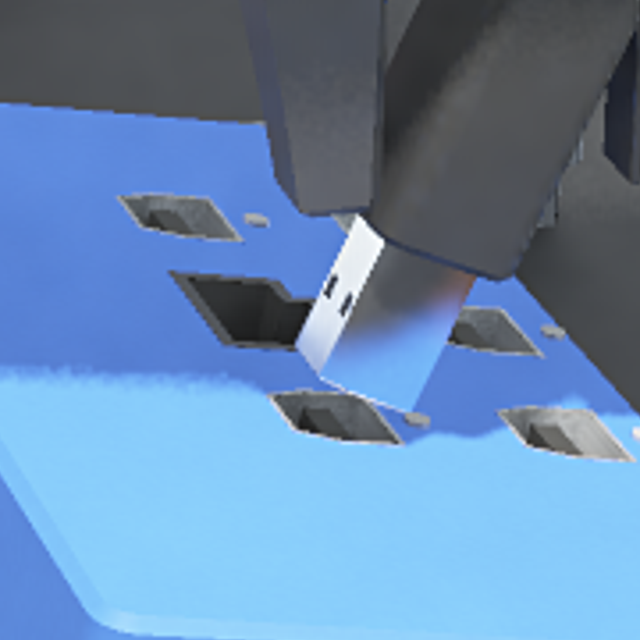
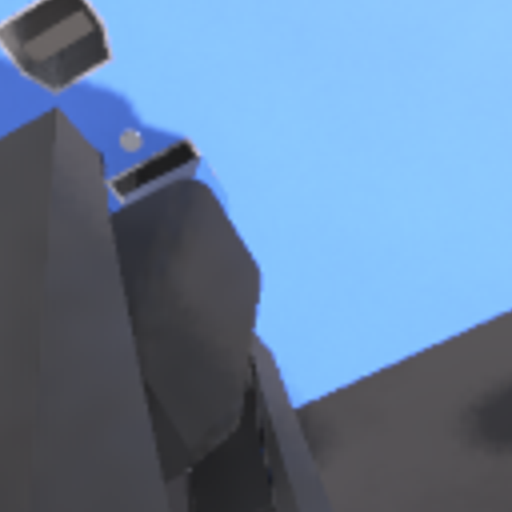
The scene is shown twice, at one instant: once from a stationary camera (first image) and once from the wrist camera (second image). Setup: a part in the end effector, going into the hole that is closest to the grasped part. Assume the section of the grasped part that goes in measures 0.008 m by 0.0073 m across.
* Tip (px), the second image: (185, 207)
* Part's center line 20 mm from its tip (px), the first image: (467, 135)
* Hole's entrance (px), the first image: (332, 416)
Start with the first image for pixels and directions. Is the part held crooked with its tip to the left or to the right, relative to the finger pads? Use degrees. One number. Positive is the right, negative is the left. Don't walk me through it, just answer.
-25.1
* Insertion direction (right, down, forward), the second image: [0.08, -0.43, 0.90]
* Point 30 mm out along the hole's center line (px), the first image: (422, 35)
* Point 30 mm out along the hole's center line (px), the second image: (166, 415)
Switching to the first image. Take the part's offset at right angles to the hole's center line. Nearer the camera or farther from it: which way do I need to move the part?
Farther from it.
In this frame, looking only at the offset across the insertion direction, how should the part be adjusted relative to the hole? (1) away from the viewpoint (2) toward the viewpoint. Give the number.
1
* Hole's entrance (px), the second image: (171, 192)
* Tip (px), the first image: (348, 378)
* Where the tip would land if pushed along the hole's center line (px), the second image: (185, 185)
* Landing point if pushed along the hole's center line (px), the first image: (337, 425)
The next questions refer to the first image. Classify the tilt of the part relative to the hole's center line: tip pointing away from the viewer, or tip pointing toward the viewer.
Toward
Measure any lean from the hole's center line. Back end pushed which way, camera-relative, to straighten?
Toward the camera.
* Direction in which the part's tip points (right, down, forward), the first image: [-0.39, 0.88, 0.29]
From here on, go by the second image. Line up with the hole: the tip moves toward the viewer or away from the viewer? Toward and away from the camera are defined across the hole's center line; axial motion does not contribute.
Away
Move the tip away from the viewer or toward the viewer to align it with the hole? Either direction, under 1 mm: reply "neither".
neither
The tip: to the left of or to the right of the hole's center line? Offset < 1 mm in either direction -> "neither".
Right
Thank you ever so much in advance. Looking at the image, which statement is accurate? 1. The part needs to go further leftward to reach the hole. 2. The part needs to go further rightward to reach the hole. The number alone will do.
1
